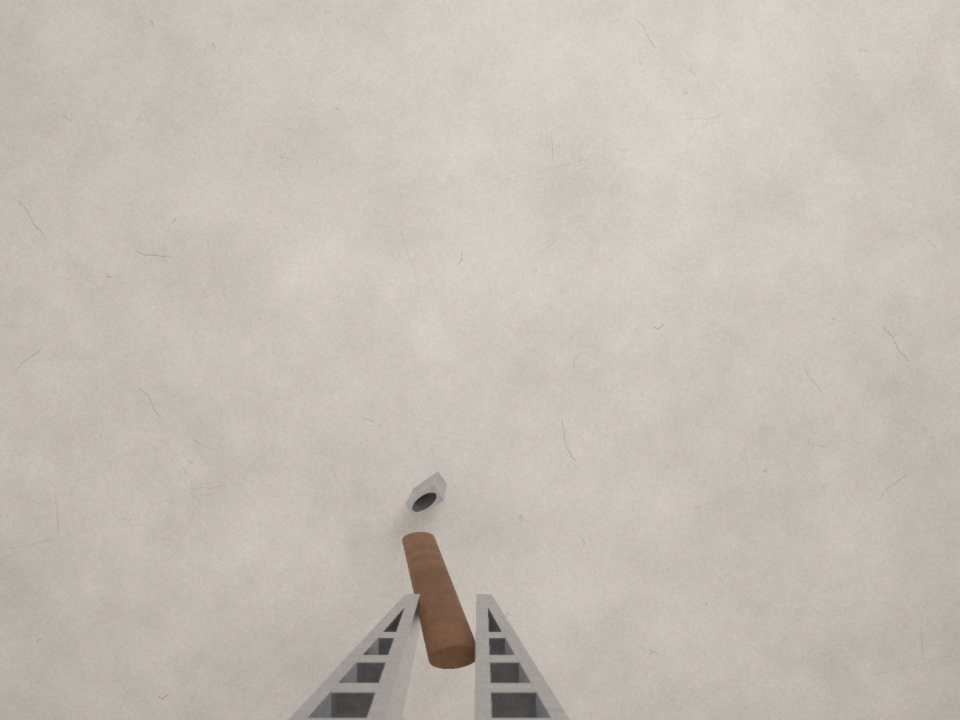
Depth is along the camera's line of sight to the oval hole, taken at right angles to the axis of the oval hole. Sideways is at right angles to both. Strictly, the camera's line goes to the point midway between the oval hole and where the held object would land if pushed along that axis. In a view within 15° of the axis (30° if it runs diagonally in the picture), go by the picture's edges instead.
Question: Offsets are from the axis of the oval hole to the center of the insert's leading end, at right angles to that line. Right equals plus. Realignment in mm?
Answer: -3 mm
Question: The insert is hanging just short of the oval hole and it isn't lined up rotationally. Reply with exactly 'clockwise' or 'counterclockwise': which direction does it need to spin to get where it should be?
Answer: counterclockwise
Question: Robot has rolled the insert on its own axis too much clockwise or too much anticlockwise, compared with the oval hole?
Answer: clockwise
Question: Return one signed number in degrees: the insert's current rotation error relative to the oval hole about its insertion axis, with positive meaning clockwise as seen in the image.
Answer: 35
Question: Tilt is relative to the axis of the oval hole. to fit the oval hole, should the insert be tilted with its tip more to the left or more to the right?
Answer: right
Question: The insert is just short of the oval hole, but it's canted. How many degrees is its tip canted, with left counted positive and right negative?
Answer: +12°
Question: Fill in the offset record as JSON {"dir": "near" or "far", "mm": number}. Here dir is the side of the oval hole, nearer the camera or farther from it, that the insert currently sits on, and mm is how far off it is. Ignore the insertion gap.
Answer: {"dir": "far", "mm": 4}
